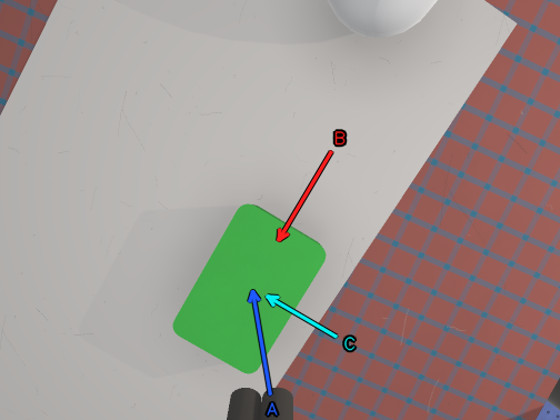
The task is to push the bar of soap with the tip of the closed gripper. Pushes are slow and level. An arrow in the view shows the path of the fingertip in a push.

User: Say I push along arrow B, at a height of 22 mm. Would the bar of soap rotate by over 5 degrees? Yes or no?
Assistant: No
